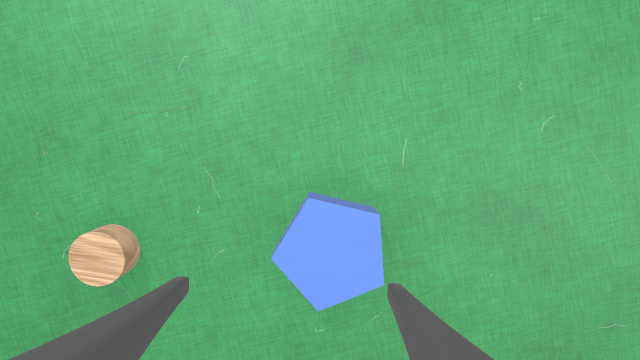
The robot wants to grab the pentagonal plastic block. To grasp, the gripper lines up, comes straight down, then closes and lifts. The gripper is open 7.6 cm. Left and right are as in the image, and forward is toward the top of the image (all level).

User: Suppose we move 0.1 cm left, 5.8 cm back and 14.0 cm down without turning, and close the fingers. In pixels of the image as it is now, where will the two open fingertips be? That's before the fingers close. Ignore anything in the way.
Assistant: [251, 291] and [353, 294]

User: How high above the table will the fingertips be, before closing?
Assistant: 1.3 cm

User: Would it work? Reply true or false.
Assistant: false

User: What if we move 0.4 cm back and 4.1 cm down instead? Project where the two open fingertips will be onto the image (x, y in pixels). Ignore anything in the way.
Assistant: [216, 261] and [373, 266]

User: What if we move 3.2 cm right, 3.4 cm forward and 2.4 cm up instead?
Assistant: [261, 208] and [502, 215]

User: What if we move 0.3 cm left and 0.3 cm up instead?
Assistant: [177, 287] and [379, 293]

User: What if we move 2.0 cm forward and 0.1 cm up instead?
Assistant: [186, 233] and [389, 240]

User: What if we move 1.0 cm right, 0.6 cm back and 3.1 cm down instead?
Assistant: [232, 272] and [397, 277]

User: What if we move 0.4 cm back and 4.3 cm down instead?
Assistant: [217, 259] and [372, 264]

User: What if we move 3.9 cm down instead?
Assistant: [215, 254] and [373, 259]
